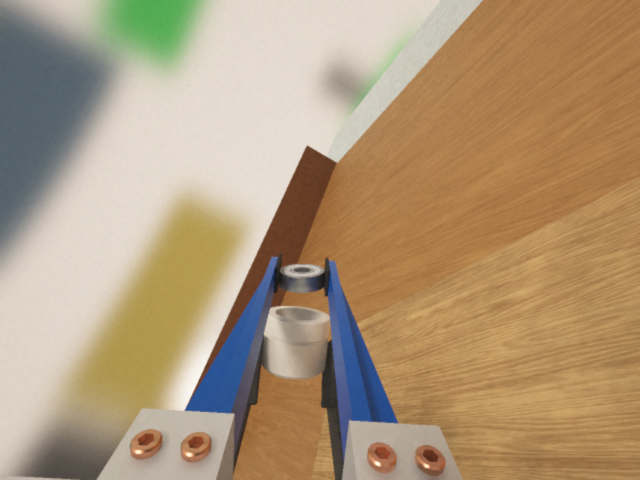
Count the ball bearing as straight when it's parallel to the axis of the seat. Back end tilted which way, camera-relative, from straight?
Toward the camera.
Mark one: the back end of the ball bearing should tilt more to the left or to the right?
right
